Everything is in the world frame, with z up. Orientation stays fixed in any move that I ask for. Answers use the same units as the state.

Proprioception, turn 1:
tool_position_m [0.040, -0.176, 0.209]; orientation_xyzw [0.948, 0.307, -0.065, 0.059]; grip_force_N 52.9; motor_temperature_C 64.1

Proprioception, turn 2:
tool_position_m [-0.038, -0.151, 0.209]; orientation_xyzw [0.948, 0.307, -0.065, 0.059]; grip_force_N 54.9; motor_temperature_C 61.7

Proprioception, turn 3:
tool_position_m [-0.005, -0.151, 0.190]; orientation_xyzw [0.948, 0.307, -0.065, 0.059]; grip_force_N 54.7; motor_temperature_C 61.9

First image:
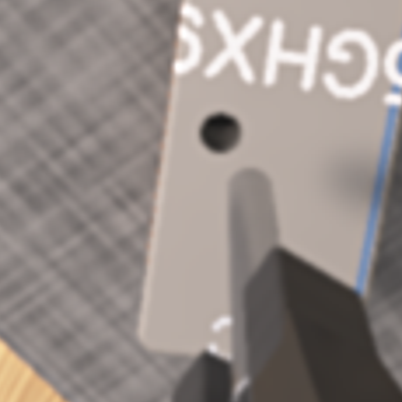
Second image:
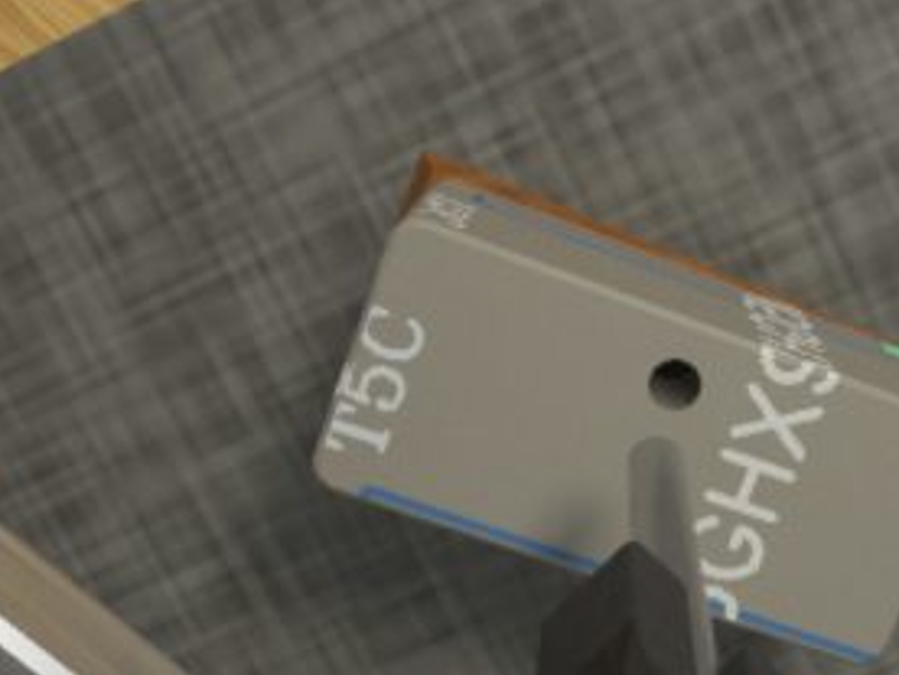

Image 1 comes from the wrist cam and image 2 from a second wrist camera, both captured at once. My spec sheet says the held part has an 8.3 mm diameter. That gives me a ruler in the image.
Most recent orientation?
[0.948, 0.307, -0.065, 0.059]

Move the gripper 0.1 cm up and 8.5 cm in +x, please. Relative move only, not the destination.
[0.085, 0.000, 0.001]

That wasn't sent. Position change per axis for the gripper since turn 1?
[-0.045, 0.025, -0.019]
